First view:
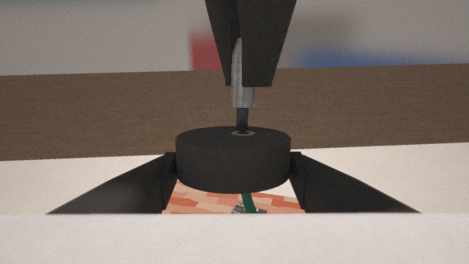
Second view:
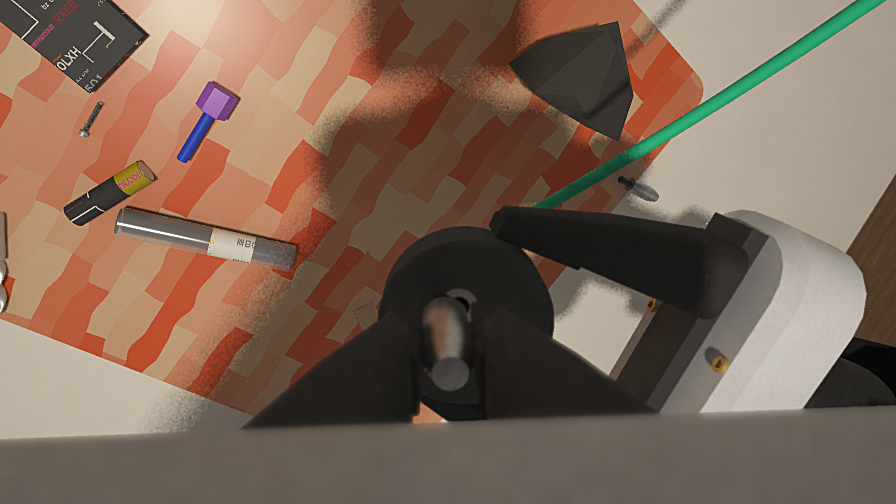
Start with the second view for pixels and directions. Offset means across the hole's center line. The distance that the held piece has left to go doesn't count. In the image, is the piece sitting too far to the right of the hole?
No

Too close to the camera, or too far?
Too close.

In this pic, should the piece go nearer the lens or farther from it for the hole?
Farther

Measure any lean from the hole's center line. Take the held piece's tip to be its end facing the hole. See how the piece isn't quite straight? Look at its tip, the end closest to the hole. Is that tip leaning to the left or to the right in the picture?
Left
